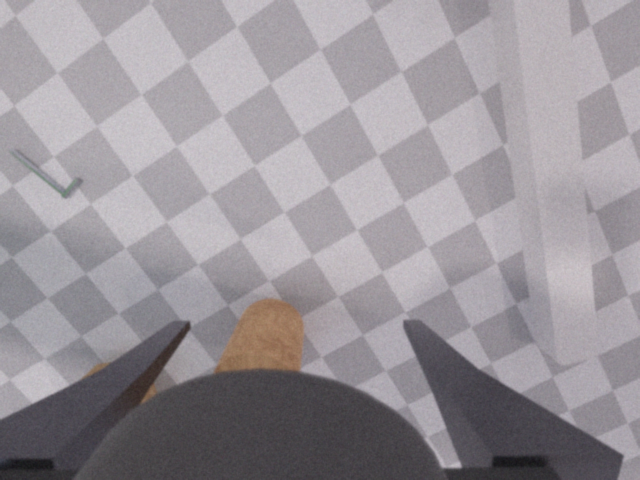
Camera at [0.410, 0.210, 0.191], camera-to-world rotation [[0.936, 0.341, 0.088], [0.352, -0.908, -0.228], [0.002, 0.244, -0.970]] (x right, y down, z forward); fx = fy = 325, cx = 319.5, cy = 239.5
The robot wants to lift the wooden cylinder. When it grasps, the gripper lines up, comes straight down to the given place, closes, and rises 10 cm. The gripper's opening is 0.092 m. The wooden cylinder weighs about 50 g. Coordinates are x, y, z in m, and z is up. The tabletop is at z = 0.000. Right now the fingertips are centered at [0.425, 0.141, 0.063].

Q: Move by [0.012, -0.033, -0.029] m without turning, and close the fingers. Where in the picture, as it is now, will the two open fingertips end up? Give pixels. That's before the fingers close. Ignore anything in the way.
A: [216, 355] and [384, 355]

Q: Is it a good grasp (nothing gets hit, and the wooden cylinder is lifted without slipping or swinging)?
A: Yes.

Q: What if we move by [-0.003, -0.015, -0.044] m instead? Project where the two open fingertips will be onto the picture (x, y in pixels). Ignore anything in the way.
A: [208, 306] and [368, 305]

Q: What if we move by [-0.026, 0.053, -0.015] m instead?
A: [177, 183] and [390, 182]

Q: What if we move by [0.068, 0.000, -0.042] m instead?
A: [333, 325] and [492, 324]

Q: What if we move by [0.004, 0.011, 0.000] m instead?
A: [207, 304] and [422, 303]
